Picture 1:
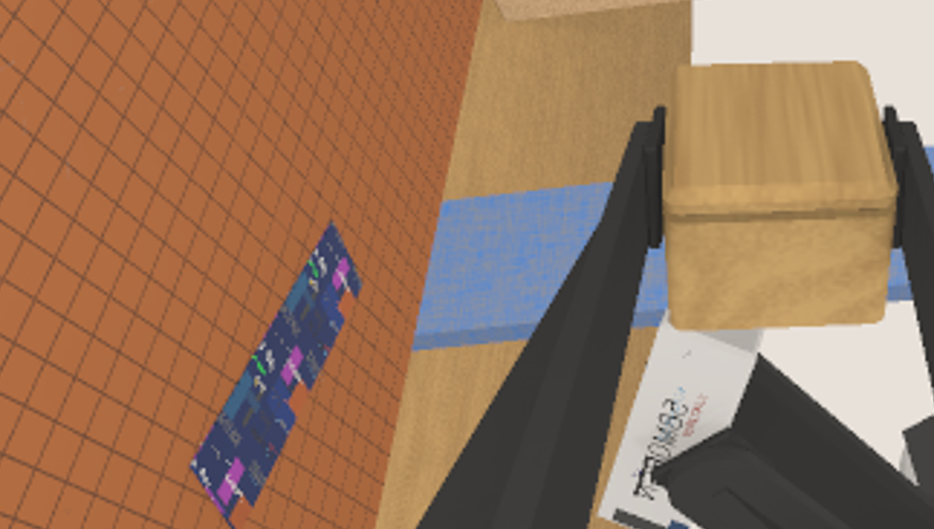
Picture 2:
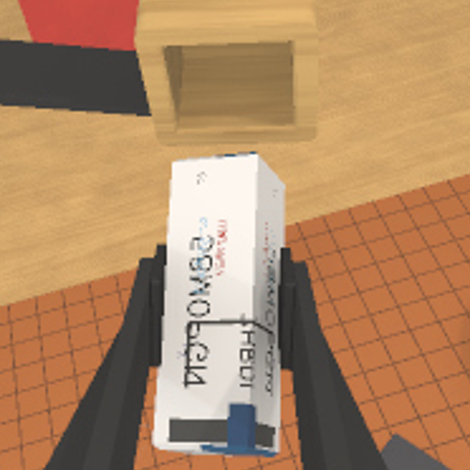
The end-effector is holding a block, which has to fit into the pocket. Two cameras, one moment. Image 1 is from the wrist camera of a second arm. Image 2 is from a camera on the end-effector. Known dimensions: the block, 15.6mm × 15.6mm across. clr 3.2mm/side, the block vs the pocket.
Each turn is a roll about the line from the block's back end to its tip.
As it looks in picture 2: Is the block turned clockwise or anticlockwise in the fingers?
anticlockwise
